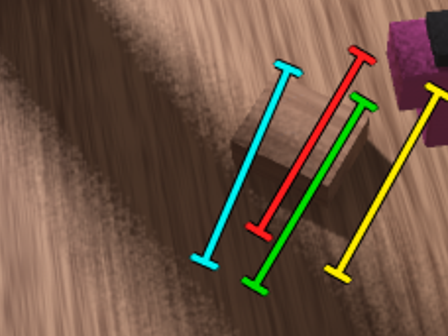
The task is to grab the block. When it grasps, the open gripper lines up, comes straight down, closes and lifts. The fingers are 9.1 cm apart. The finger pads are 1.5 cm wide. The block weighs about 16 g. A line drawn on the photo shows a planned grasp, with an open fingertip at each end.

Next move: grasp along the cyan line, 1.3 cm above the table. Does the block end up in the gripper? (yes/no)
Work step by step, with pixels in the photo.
Open fingertips: [204, 261] and [288, 68]
Way in: clear.
The fingers overlap it by 0.5 cm from their tips.
Width at the pads: 3.6 cm
Once gripped, the pads press on it about 5° from head-on.
Weight: about 16 g
Center of mass: [300, 139], 1.6 cm horizontally from the middle of where it's gripped
The pads can hold that.
Answer: yes
